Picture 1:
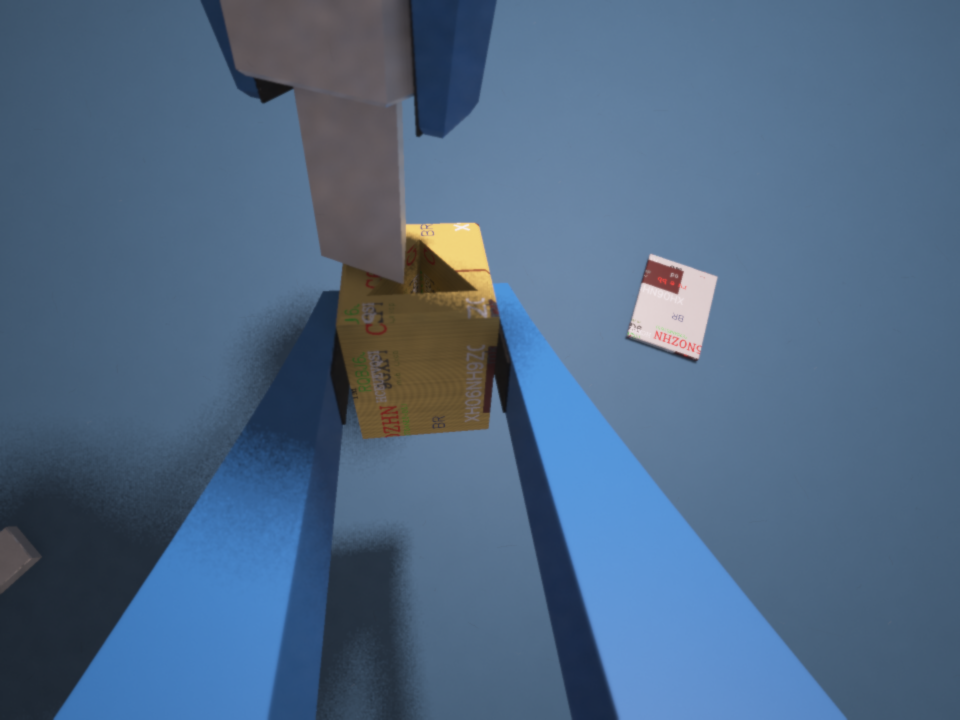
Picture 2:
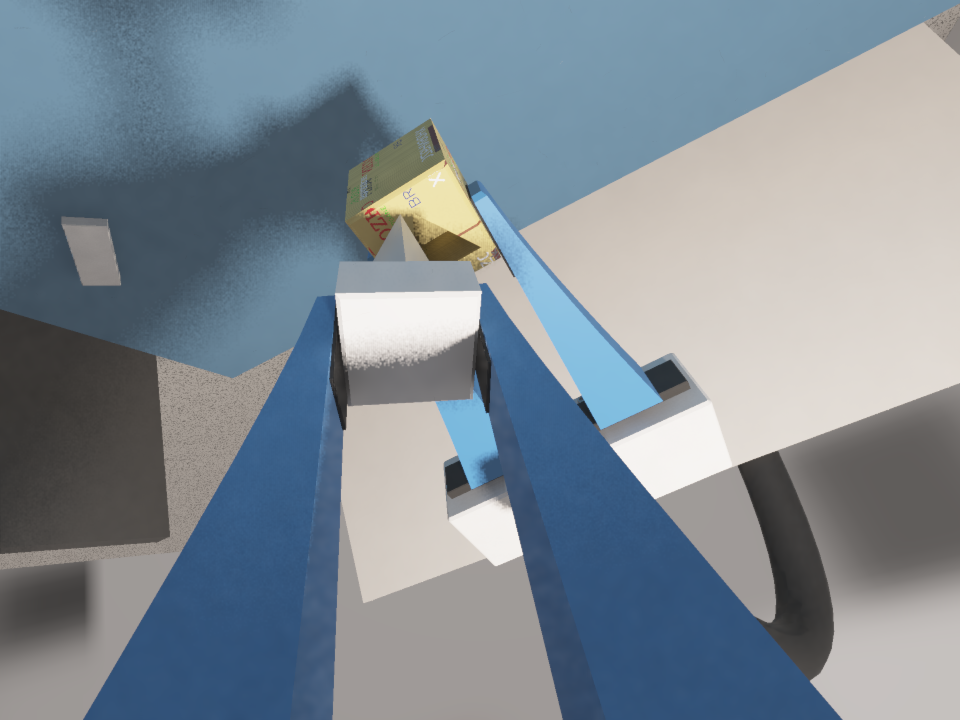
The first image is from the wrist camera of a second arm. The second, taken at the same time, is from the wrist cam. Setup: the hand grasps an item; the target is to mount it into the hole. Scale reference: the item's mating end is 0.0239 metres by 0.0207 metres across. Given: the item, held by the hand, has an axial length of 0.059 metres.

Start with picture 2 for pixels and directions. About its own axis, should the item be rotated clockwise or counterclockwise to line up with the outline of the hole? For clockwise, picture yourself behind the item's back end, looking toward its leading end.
counterclockwise
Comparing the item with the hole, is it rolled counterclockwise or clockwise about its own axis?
clockwise
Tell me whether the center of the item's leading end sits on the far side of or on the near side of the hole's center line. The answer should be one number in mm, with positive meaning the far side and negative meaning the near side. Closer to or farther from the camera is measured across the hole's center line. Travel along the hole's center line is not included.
-0.9
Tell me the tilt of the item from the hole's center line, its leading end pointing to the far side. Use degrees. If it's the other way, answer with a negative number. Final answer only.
5.0
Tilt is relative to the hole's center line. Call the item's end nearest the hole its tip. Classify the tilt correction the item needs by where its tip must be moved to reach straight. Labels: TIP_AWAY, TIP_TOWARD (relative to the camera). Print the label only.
TIP_TOWARD
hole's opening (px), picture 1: (421,273)
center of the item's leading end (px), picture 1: (377,257)
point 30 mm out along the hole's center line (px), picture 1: (415,155)
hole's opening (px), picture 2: (437,249)
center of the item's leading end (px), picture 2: (401,254)
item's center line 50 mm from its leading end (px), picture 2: (409,333)
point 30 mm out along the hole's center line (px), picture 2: (448,297)
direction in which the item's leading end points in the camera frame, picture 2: [-0.17, -0.58, 0.80]
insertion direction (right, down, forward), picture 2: [-0.17, -0.65, 0.74]
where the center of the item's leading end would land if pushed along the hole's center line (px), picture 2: (400,252)
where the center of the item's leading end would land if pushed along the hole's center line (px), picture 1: (377,261)
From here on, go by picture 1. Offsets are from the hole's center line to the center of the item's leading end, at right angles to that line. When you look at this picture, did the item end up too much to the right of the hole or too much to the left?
left
